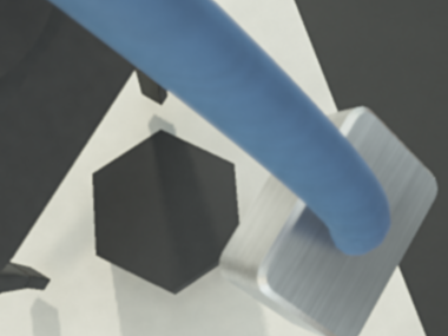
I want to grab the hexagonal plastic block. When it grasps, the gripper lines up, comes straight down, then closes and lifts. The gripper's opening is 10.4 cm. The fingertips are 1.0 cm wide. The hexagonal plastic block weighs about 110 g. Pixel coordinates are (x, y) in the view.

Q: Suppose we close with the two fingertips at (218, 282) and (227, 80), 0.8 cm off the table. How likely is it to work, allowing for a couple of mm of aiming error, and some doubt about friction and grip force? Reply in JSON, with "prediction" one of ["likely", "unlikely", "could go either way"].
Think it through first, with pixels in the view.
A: Way in: clear.
The fingers overlap it by 2.6 cm from their tips.
They meet a corner or a slope.
That's too steep for friction to hold.
Answer: {"prediction": "unlikely"}
